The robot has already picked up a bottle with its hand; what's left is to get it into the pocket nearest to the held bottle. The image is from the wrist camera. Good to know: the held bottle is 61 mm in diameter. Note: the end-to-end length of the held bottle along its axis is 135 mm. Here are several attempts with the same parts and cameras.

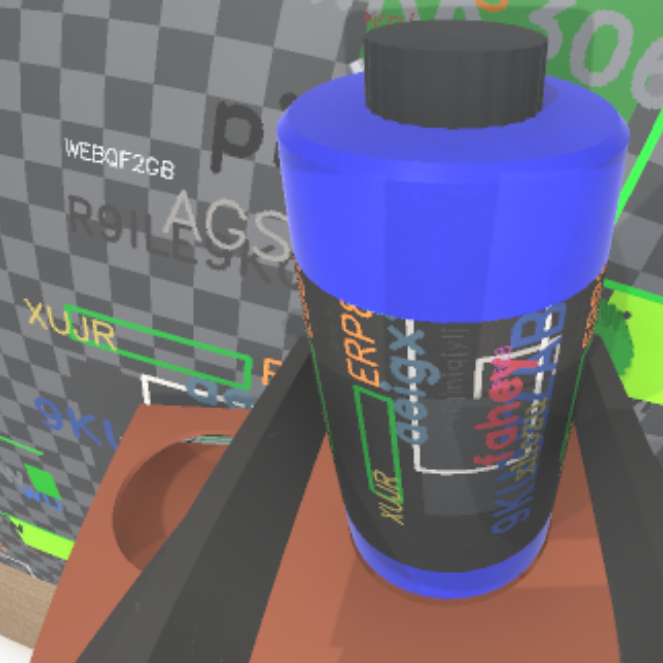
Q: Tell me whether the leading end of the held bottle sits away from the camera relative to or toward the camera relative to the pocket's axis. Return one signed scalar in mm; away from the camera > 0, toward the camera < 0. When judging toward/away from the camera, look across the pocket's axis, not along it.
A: -0.3
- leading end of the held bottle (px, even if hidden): (448, 512)

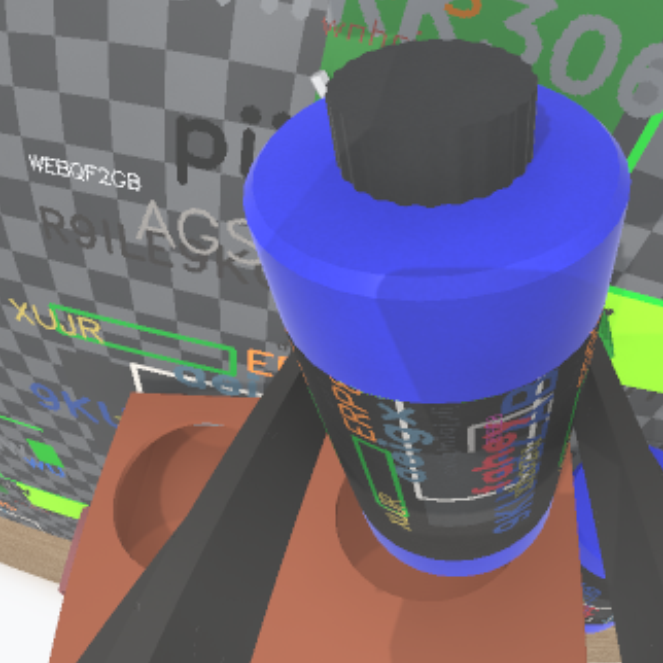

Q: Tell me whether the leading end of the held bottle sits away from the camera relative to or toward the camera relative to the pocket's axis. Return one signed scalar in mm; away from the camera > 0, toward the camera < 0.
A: +3.9
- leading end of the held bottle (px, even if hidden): (456, 487)

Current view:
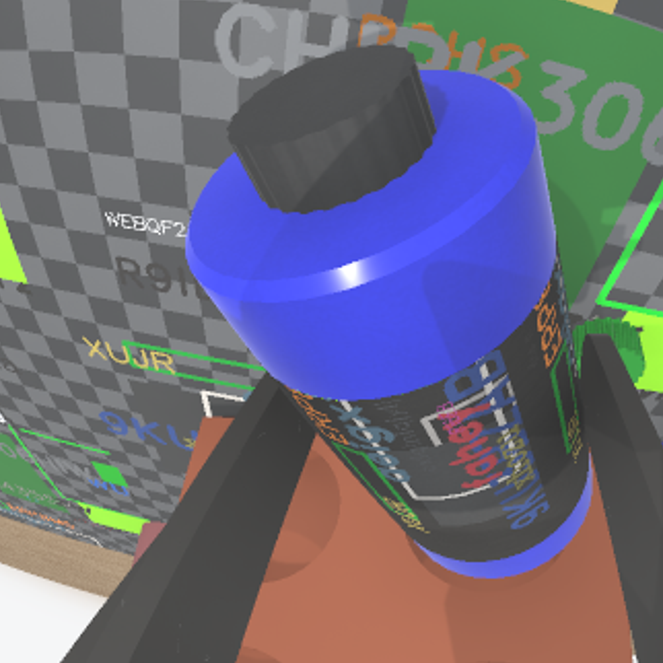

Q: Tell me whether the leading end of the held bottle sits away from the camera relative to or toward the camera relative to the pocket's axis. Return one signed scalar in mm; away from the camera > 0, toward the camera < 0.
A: -5.8
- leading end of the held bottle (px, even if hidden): (496, 488)

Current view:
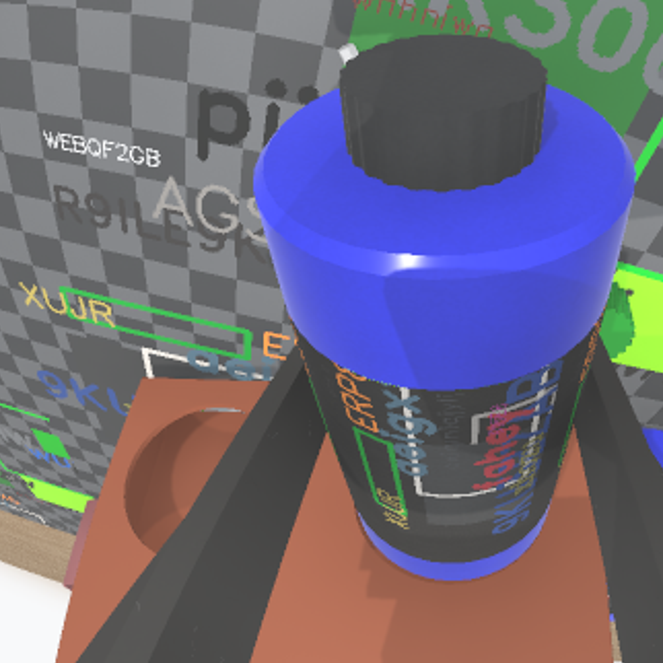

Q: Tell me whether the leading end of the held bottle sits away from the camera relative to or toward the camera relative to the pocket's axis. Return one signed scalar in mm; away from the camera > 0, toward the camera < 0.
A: -0.7
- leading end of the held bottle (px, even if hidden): (452, 491)

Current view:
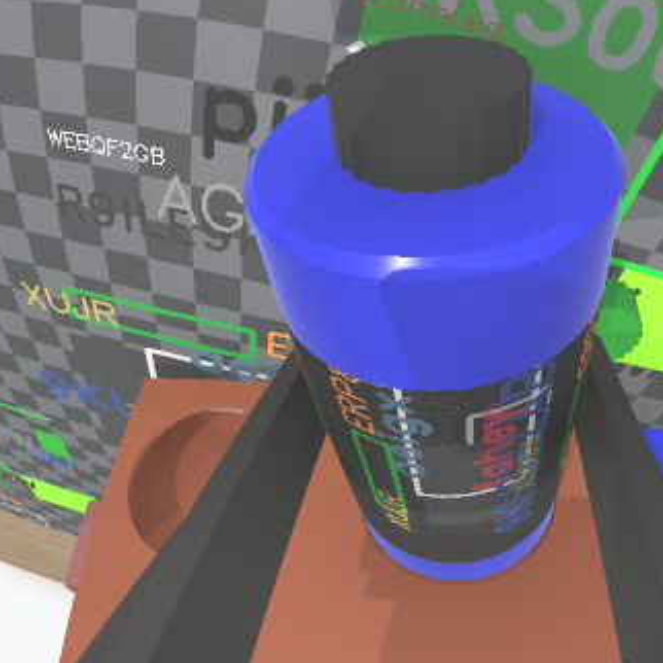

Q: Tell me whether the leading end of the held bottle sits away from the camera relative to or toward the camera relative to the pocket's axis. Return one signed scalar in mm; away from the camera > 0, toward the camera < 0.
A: 0.0
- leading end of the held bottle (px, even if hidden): (457, 491)

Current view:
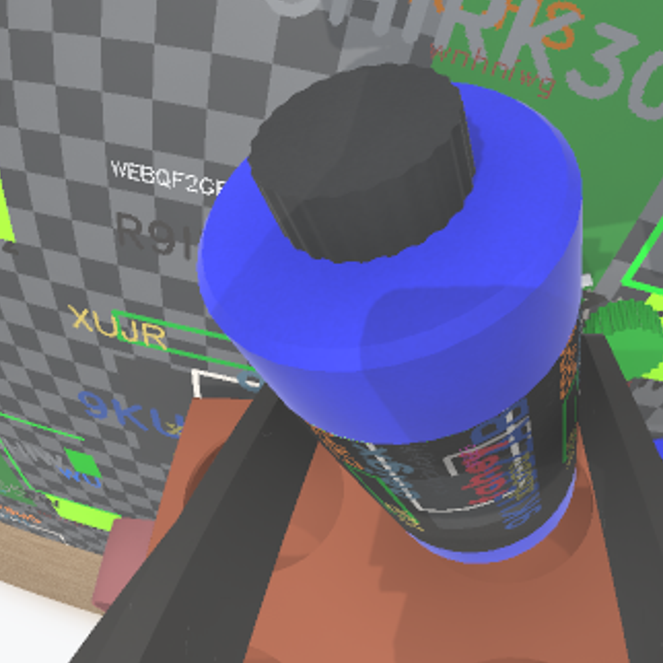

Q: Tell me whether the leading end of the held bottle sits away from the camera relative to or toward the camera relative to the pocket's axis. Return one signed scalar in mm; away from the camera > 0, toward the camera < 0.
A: +1.1
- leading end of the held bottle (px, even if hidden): (480, 472)
